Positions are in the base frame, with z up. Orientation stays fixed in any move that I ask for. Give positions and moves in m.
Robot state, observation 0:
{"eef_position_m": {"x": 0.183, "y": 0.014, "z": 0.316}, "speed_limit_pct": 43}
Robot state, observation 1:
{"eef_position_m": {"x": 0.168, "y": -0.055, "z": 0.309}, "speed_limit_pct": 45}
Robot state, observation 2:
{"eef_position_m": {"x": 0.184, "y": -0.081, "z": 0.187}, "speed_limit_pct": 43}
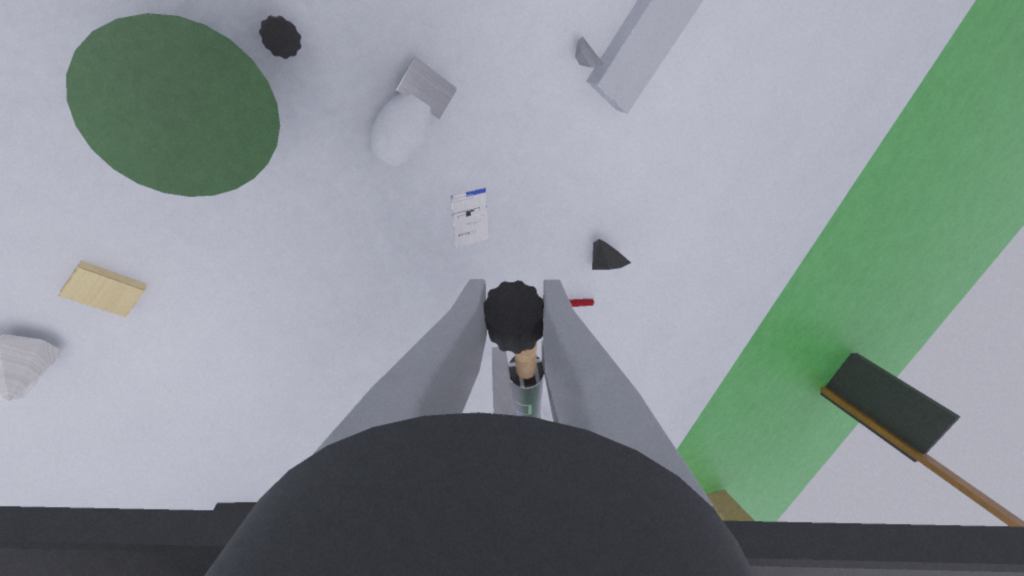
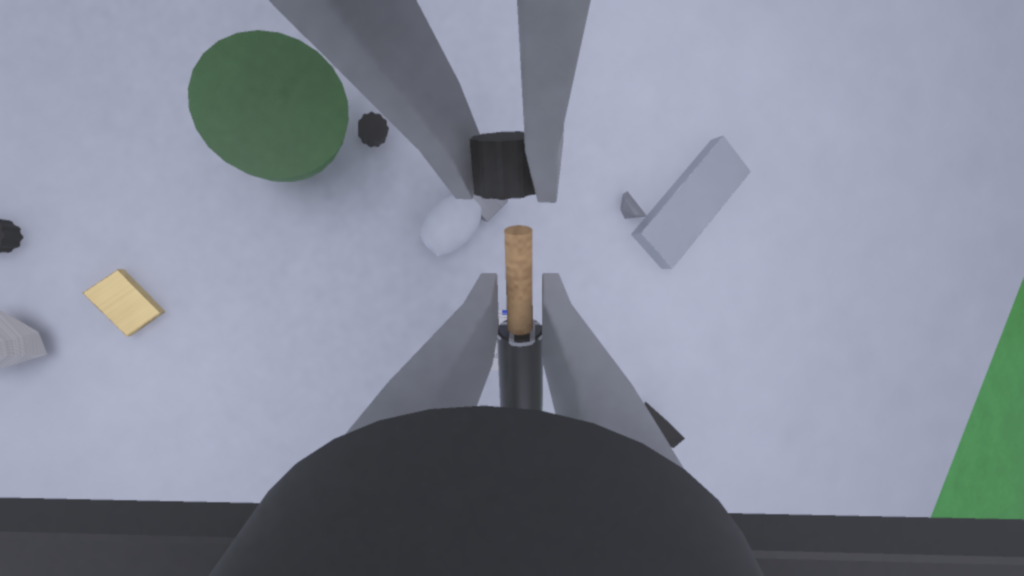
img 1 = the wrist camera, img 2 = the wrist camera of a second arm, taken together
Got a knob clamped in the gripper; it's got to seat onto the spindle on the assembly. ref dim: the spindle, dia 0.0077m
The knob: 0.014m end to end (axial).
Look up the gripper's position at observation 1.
{"x": 0.168, "y": -0.055, "z": 0.309}
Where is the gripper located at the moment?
{"x": 0.184, "y": -0.081, "z": 0.187}
